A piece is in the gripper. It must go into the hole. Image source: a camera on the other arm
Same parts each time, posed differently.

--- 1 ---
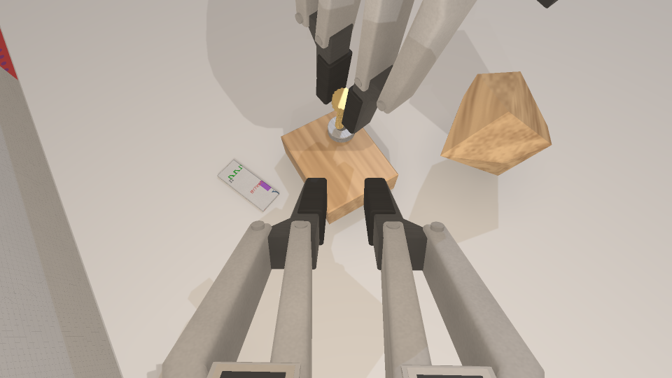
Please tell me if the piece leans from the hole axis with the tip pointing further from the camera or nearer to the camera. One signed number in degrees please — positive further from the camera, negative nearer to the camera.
+8
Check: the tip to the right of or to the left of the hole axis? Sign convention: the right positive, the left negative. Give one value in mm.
-1.5
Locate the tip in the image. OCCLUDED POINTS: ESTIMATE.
(339, 125)
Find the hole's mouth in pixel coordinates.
(341, 126)
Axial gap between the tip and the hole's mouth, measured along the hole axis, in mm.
3.1 mm

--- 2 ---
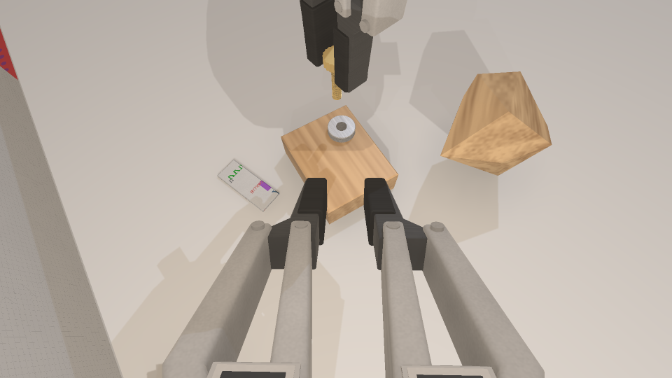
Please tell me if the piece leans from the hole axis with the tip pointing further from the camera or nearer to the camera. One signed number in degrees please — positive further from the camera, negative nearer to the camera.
0
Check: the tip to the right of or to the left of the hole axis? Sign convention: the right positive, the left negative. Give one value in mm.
-2.8
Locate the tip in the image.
(336, 96)
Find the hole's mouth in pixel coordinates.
(341, 126)
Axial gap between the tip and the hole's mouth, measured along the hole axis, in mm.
23.5 mm

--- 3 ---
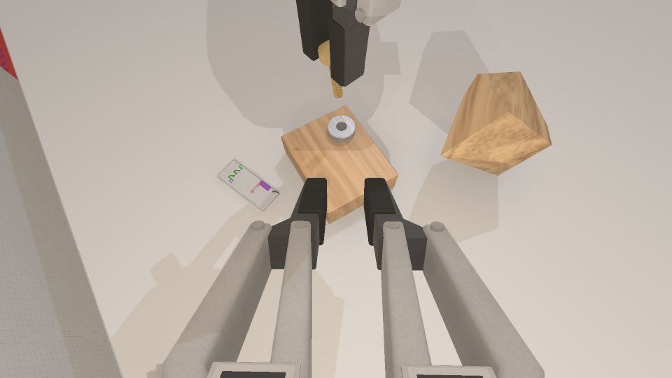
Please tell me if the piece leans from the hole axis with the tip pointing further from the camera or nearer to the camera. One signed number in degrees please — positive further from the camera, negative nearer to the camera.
-6
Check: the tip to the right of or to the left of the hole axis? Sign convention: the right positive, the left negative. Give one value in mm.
-1.8
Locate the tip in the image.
(338, 95)
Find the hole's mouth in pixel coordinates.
(341, 126)
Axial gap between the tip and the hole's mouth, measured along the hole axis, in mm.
28.3 mm

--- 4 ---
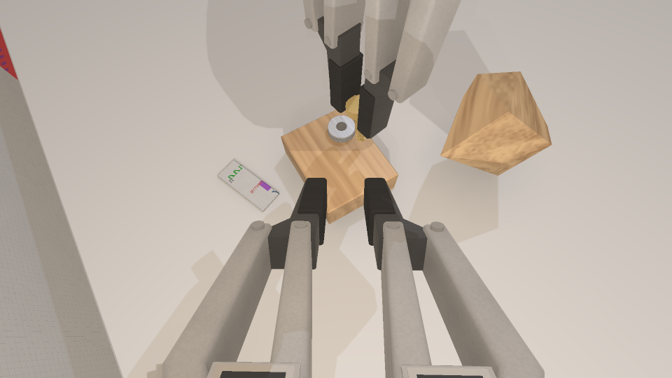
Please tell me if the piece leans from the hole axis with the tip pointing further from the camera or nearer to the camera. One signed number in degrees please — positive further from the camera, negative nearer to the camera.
-3
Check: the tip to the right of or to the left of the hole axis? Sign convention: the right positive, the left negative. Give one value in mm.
+13.3
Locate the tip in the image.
(360, 138)
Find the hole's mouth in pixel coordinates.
(341, 126)
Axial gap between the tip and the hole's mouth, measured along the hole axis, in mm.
3.1 mm

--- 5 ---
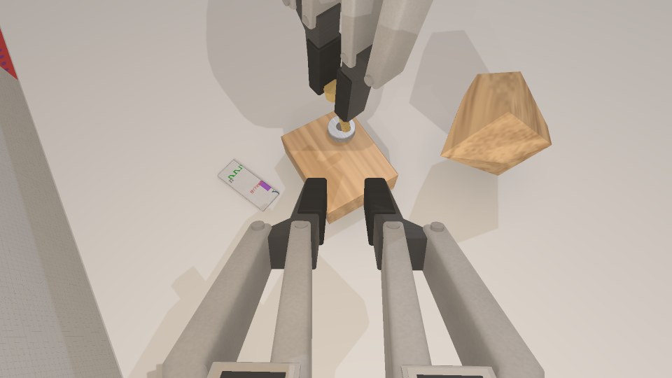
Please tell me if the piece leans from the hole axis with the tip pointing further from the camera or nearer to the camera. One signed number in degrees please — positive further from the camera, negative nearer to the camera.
-13
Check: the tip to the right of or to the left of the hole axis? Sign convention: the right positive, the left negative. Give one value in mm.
+3.3
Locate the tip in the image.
(346, 129)
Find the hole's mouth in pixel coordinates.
(341, 126)
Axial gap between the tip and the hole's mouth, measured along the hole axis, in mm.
10.9 mm

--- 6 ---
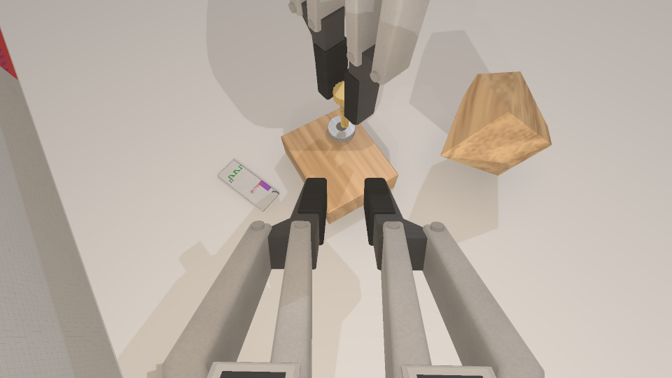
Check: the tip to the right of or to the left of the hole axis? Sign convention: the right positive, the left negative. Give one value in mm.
+2.3
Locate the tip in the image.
(345, 124)
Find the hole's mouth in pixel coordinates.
(341, 126)
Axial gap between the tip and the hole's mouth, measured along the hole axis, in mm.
5.8 mm

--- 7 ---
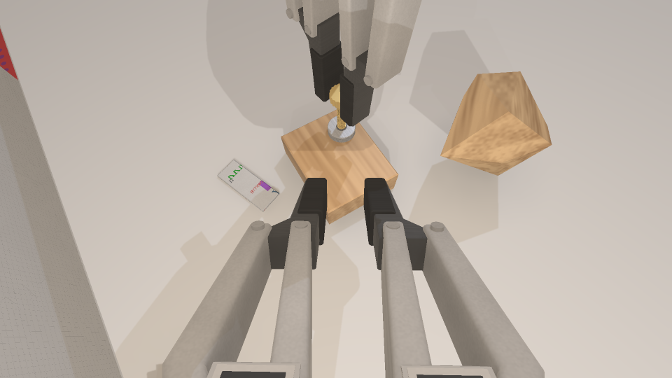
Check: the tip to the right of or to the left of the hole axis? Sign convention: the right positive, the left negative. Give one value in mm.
0.0
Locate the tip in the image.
(341, 125)
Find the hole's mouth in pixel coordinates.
(341, 126)
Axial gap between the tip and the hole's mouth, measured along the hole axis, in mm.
0.7 mm
